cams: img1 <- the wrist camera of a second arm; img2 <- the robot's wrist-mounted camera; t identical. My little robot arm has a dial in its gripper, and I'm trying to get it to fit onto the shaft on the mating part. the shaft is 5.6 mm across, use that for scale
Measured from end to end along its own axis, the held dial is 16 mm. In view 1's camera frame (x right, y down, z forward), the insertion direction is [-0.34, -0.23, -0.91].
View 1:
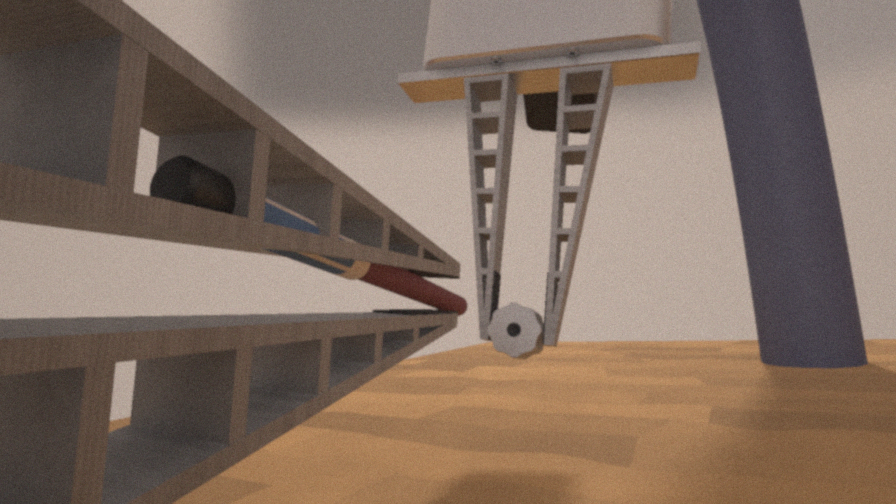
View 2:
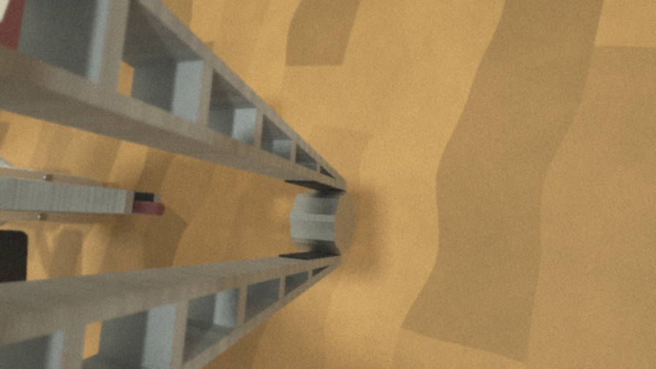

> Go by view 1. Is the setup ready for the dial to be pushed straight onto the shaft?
Yes. It's lined up and straight, so slide it straight on.
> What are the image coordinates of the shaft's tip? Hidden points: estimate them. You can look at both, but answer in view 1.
x=459, y=306
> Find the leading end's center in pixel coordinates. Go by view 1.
x=513, y=329
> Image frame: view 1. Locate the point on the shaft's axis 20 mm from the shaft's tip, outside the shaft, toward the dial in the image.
x=479, y=315
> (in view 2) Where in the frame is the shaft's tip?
x=161, y=209
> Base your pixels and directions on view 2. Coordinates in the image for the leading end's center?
x=302, y=219
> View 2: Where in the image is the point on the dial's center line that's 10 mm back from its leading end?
x=328, y=221
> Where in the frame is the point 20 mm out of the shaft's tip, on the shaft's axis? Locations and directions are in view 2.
x=198, y=212
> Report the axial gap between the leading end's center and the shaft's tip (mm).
67.7
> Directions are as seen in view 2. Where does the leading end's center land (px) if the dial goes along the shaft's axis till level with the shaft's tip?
x=161, y=209
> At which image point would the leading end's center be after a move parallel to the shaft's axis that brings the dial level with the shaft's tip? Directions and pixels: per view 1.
x=459, y=306
